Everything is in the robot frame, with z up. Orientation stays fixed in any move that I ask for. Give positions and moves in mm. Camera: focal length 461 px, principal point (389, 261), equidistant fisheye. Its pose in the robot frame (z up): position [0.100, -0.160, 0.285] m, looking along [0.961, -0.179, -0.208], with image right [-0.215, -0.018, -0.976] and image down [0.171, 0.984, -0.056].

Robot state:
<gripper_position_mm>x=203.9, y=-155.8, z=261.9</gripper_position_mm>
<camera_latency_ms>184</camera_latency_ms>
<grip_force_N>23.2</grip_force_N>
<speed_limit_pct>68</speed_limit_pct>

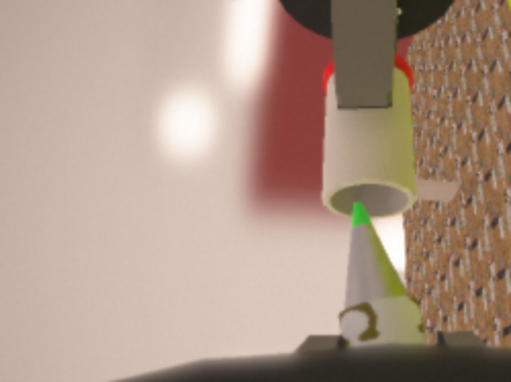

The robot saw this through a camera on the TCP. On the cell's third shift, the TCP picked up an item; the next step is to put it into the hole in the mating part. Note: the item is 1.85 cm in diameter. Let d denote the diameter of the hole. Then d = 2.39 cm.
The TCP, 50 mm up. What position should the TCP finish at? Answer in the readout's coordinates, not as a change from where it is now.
x=203.9, y=-155.8, z=311.9
